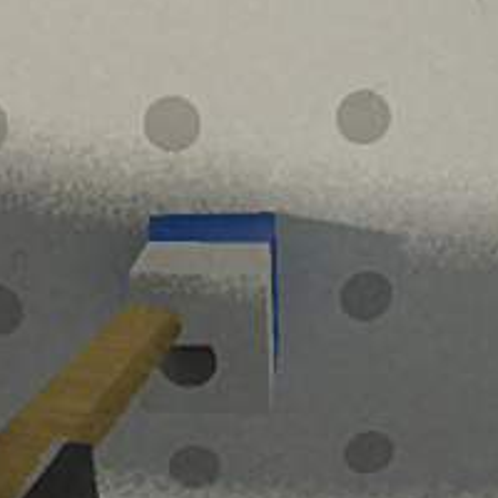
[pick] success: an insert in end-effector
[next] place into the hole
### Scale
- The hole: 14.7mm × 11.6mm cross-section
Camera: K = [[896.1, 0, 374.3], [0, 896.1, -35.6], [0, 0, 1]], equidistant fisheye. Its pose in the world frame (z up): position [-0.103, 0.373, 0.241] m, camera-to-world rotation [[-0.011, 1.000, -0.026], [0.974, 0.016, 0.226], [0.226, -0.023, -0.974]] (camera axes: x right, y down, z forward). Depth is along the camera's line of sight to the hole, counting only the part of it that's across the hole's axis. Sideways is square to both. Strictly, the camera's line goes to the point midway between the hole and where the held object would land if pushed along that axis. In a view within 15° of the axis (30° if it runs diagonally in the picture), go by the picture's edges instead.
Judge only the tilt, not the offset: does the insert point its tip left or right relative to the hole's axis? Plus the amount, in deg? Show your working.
Tip at [151, 322]
50 mm back along its center line: [66, 420]
If it were straight, that would be at [104, 424]
The difference has a component of 37.2 px left
At about 5.87 px/mm, that's 37.2 / 5.87 = 6.3 mm
Its rear end leans asin(6.3 / 50) = 7° that way, so its tip points right
Answer: 7° right
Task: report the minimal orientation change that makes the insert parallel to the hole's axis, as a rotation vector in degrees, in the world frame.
[-8, 0, 0]
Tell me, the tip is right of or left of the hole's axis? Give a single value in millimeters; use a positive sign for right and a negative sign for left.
-10.9
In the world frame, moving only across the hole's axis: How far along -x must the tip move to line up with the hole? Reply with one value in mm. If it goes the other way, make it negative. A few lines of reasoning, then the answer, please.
Move right ≈ 10.9 mm, along [0.36, 0.92, 0.14]
Move farther from the camera ≈ 12.4 mm, along [0.93, -0.36, -0.06]
x: 10.9 × 0.36 + 12.4 × 0.93 = 15.5 mm
Answer: -15.5
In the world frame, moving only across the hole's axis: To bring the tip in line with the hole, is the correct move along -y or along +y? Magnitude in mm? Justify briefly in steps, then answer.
Move right ≈ 10.9 mm, along [0.36, 0.92, 0.14]
Move farther from the camera ≈ 12.4 mm, along [0.93, -0.36, -0.06]
y: 10.9 × 0.92 + 12.4 × -0.36 = 5.6 mm
Answer: 5.6 mm +y
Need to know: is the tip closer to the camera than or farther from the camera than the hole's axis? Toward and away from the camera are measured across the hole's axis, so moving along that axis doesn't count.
Closer
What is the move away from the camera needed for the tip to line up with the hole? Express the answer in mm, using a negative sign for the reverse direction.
12.4
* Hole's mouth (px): [186, 360]
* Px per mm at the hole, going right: 4.2
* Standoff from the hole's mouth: 14.1 mm
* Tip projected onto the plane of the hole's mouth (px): [160, 300]
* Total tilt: 8°
